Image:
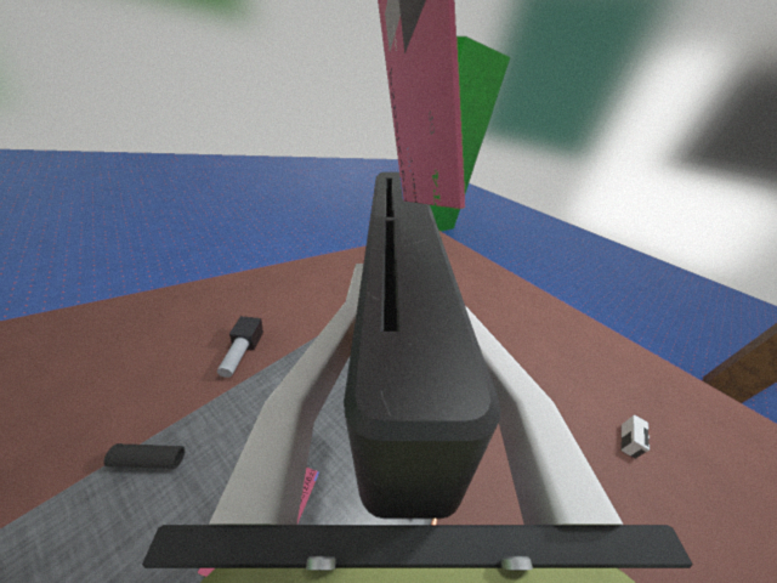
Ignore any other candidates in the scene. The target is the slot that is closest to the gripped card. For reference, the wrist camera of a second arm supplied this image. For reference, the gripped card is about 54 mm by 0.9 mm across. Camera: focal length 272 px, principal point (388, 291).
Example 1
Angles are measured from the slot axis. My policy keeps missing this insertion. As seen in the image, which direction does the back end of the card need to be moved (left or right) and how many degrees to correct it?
Right, 9.8 degrees

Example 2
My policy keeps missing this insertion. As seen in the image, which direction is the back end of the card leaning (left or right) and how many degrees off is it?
Left, 9.8 degrees

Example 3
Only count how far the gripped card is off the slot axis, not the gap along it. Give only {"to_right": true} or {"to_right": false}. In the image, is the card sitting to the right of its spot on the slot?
{"to_right": true}

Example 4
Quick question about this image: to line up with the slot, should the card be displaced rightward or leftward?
It should be displaced leftward.

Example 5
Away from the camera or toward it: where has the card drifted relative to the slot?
Away from it

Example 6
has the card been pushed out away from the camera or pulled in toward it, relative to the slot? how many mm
pushed out away from the camera, 6 mm

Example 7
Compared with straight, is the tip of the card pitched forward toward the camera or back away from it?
The tip is pitched forward toward the camera.

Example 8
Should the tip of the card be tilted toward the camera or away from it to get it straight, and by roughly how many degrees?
Away from the camera, 15.1°

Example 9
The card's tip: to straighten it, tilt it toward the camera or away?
Away, by 15.1°.
